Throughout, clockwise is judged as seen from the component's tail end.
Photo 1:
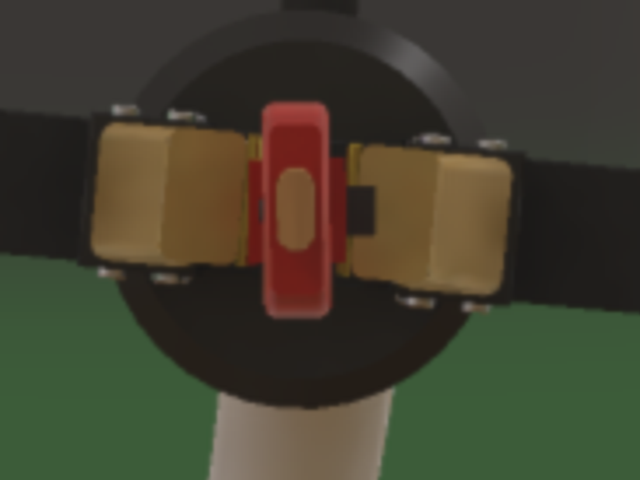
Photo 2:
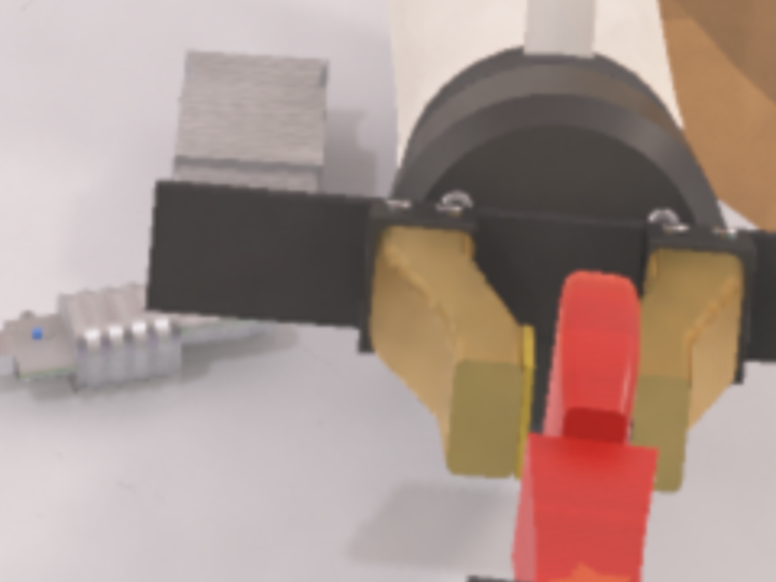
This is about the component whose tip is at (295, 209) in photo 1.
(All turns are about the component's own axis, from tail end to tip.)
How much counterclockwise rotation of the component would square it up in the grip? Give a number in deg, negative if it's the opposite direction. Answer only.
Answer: 6
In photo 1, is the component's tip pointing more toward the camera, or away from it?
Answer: Toward
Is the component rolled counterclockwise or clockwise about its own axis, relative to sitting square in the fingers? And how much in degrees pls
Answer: 6° clockwise
